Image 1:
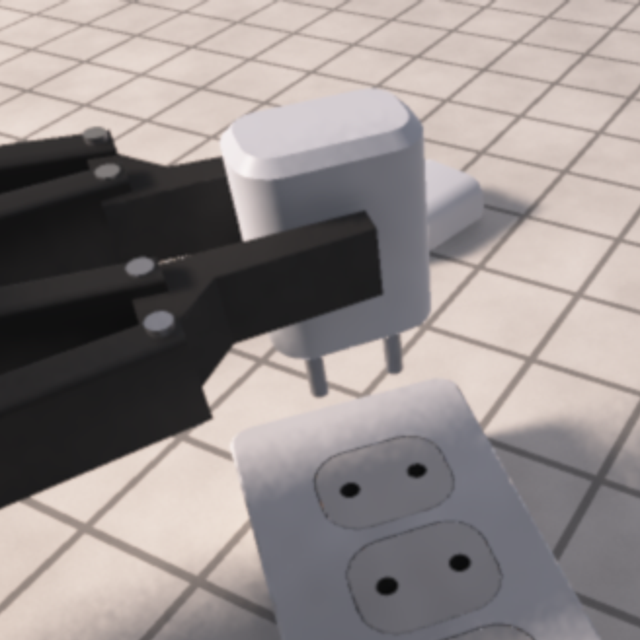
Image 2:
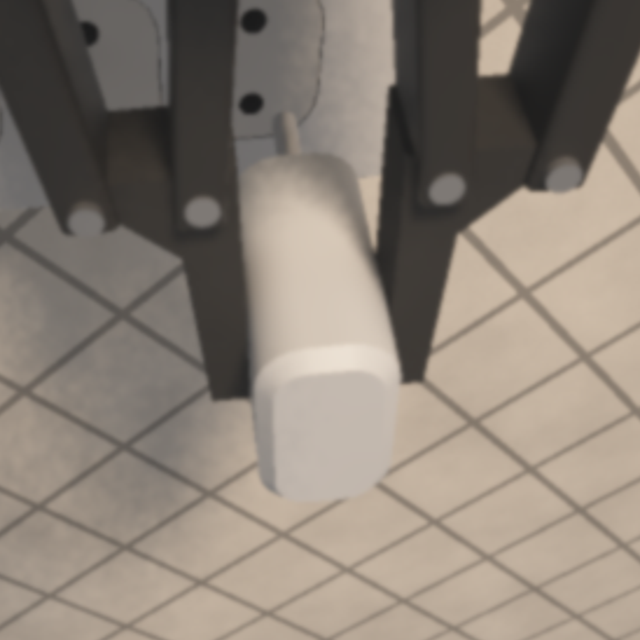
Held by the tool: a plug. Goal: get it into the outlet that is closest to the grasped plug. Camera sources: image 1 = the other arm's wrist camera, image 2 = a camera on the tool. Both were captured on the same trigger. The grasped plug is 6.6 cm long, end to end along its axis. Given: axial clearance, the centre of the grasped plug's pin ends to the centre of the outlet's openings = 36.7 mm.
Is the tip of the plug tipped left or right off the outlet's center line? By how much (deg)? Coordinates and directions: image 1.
left, 1 deg

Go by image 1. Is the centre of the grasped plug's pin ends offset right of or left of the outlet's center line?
left

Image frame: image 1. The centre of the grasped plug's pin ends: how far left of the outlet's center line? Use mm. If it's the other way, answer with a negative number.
+3

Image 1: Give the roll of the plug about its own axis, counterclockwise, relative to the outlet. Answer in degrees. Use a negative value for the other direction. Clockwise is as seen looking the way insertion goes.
+4

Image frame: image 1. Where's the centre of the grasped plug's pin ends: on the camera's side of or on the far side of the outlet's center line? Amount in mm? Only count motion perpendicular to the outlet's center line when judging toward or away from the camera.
0 mm

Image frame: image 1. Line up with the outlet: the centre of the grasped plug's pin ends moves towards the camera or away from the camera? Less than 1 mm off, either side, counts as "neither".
neither

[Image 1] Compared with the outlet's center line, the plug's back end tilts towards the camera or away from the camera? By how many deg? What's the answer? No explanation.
towards, 4 deg

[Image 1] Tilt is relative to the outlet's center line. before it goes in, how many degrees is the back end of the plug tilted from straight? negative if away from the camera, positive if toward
+4°

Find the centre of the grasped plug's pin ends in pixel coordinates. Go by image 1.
(357, 381)

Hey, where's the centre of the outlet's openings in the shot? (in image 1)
(383, 480)

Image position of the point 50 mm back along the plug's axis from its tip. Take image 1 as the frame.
(332, 200)

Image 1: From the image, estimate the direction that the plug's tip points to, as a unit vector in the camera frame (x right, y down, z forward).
[0.00, 0.63, 0.78]

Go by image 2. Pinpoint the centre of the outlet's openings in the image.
(252, 64)

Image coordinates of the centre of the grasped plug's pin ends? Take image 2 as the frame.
(284, 163)

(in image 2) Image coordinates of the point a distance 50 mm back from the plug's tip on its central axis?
(315, 361)

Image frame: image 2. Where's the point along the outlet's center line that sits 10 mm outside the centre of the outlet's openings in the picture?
(260, 92)

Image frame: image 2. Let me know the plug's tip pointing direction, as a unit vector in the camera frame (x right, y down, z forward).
[-0.07, -0.81, 0.58]

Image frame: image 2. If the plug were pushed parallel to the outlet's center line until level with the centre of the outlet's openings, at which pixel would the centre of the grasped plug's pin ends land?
(253, 52)

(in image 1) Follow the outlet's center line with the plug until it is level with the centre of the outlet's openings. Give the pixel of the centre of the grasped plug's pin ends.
(374, 482)
